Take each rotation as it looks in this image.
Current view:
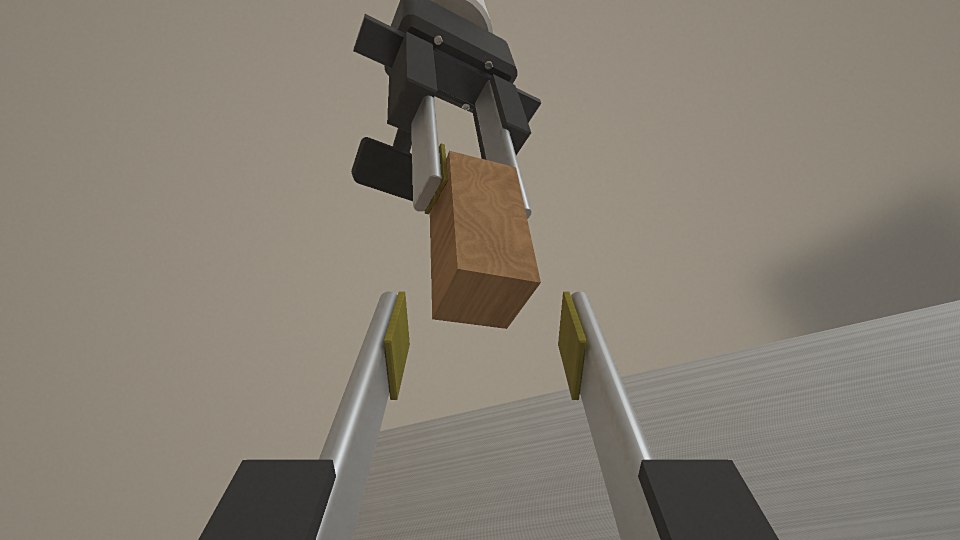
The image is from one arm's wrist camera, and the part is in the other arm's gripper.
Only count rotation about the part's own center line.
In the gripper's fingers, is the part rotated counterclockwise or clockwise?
counterclockwise
